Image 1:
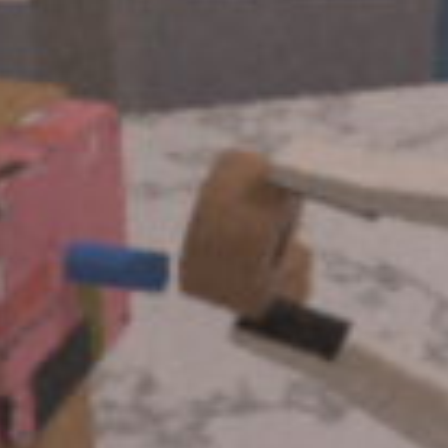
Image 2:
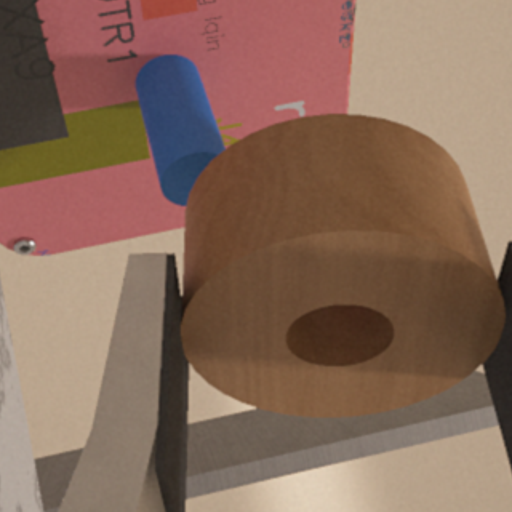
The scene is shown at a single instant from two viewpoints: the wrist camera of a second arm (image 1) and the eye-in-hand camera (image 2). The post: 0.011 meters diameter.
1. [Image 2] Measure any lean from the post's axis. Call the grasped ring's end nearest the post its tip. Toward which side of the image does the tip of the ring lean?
Right
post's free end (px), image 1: [163, 273]
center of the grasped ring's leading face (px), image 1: [207, 221]
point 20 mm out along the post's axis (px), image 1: [238, 283]
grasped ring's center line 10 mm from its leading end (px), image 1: [245, 234]
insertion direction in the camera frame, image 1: [-0.98, -0.14, 0.12]
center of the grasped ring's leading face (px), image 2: [324, 219]
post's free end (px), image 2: [197, 180]
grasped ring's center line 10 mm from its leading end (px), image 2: [331, 276]
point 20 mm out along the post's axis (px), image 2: [228, 285]
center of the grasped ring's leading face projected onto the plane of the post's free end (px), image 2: [299, 162]
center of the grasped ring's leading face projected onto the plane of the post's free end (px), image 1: [161, 215]
